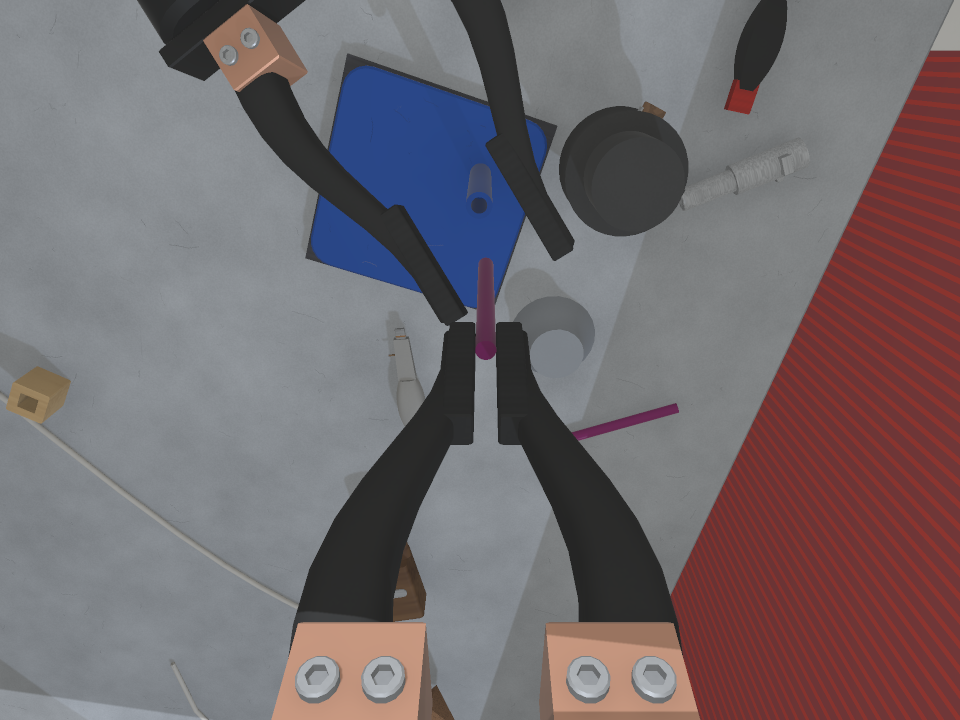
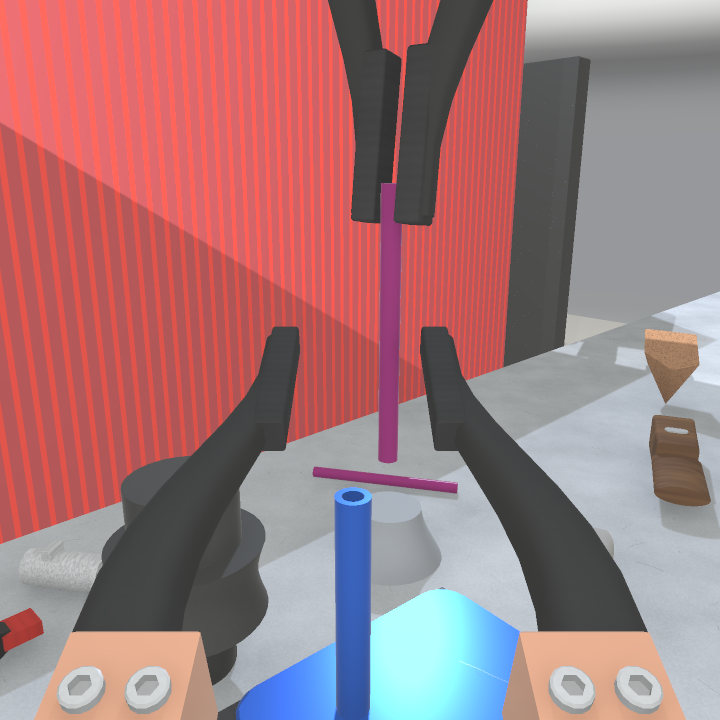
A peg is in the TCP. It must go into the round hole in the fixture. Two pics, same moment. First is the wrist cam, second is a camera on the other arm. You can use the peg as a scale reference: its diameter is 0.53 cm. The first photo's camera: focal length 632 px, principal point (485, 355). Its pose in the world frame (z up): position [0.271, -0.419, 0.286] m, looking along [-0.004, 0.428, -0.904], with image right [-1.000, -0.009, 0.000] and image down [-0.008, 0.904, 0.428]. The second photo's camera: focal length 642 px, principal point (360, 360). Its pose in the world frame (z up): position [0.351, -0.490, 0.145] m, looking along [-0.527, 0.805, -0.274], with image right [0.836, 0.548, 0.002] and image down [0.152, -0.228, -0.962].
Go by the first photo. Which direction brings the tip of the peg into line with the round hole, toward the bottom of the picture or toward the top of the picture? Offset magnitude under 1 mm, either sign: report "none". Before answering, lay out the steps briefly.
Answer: Tip at (485, 264), round hole at (479, 205)
Gap along the axis ≈ 1.3 mm
Pushed straight in, it lands at (485, 263)
Its miss has a component of 58.2 px toward the bottom of the picture
Scale that way ≈ 2.85 px/mm
Offset = 58.2 / 2.85 = 20.4 mm
Answer: up
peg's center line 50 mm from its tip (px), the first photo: (485, 318)
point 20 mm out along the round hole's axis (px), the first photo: (478, 219)
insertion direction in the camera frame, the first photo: [0.00, -0.43, 0.90]
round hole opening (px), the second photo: (353, 496)
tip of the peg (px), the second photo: (387, 459)
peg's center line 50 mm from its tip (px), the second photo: (390, 273)
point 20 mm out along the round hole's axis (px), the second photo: (353, 418)
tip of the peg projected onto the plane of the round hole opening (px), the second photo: (387, 463)
